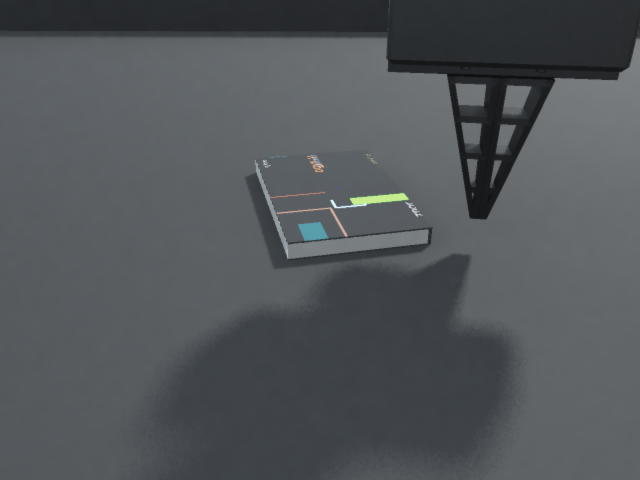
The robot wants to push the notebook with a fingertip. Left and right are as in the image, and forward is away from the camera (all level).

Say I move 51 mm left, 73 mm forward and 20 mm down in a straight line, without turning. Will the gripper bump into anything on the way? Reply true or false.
true
